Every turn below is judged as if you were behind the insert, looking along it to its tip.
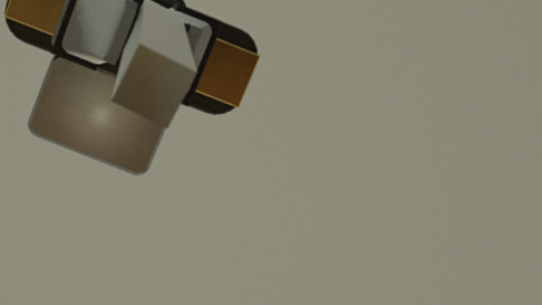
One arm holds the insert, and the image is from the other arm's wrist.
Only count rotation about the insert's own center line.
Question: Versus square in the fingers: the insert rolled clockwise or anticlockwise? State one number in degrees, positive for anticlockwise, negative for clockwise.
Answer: +5
